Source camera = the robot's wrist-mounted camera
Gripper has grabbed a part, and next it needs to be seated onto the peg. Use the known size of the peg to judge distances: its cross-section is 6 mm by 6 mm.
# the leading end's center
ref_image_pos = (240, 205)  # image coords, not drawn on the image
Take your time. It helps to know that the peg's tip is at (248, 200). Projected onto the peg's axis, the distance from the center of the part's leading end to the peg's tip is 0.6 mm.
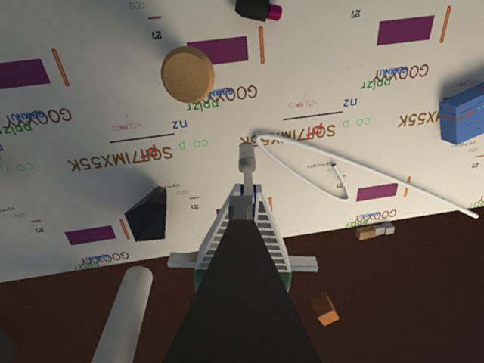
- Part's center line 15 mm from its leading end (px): (240, 218)
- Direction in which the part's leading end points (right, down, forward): [0.00, -0.38, 0.93]
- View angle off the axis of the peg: 30°
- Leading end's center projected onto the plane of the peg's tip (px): (240, 204)
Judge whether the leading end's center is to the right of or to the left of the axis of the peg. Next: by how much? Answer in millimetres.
Left, 4.9 mm
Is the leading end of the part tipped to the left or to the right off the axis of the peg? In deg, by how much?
0°
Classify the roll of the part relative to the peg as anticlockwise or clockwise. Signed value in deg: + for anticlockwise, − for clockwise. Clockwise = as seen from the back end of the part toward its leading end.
0
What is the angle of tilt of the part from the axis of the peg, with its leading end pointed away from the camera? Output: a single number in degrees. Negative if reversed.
4
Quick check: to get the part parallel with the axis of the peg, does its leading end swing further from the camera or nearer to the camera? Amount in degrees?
Nearer, 4°
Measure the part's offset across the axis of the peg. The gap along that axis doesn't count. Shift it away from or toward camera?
Toward
